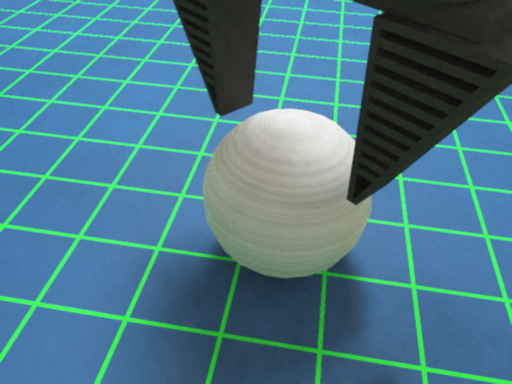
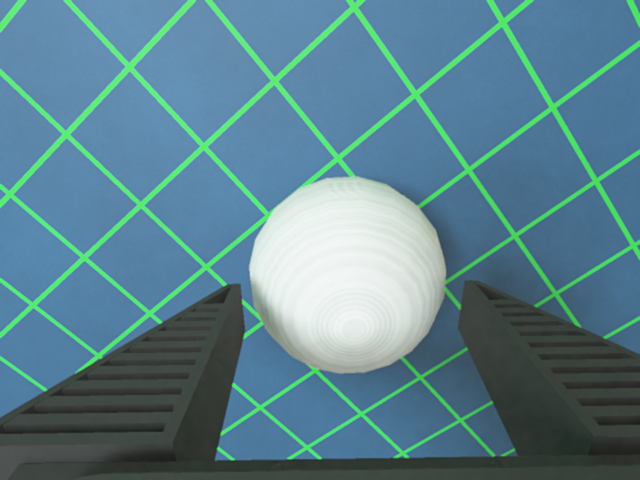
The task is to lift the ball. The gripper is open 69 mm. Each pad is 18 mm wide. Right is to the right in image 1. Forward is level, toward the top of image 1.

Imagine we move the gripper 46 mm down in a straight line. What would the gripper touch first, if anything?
The ball
